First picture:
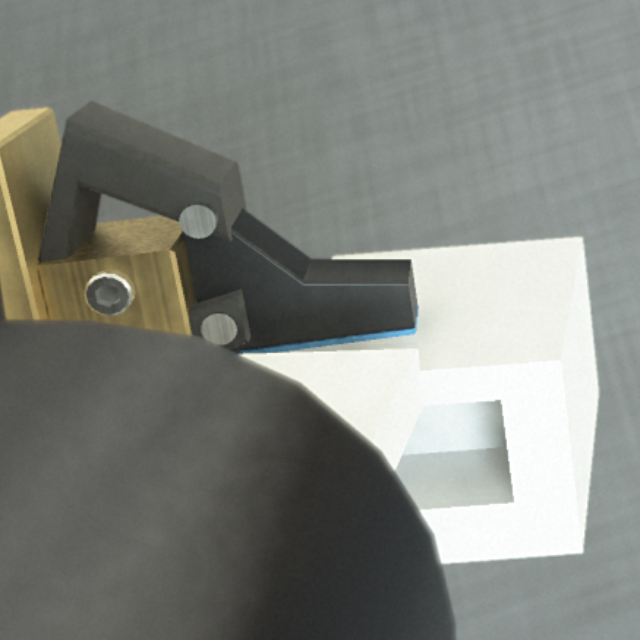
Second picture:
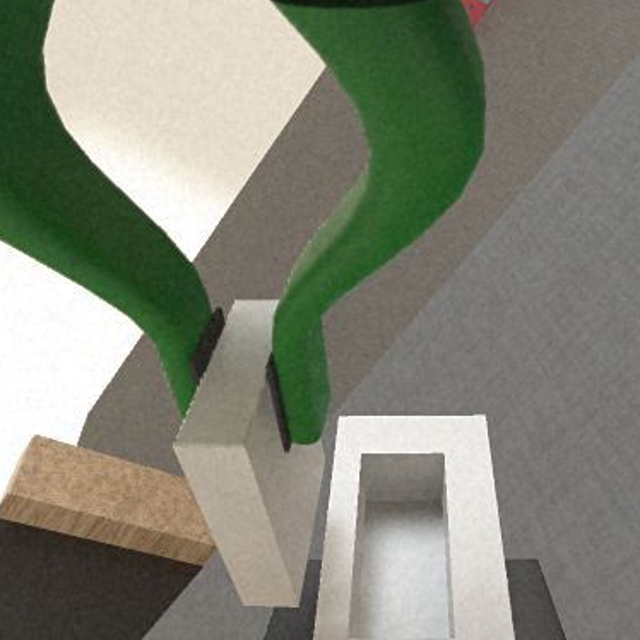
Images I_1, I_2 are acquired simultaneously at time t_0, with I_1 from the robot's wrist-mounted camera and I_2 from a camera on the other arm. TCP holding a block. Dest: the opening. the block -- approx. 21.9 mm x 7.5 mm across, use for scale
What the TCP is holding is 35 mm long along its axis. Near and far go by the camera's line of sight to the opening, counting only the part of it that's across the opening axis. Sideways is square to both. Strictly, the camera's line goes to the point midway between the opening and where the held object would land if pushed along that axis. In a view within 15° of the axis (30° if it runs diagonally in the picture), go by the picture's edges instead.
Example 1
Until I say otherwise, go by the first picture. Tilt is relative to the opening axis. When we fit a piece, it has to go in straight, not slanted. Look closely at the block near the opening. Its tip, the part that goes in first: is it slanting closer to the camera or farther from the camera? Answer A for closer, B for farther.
B
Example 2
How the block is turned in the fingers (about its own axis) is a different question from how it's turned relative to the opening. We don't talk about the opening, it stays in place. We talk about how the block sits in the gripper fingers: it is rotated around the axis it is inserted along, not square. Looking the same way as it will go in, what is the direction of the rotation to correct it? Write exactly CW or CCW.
CW
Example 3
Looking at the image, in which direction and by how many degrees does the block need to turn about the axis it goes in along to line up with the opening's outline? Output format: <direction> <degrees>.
counterclockwise 3
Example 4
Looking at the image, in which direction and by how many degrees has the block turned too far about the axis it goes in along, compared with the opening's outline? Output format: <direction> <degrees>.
clockwise 3
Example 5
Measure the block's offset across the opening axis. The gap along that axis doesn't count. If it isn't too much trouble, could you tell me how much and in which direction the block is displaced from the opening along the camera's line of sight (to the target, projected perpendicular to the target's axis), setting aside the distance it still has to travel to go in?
12.3 mm toward the camera
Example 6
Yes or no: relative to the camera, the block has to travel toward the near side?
No
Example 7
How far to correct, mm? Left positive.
-11.8 mm
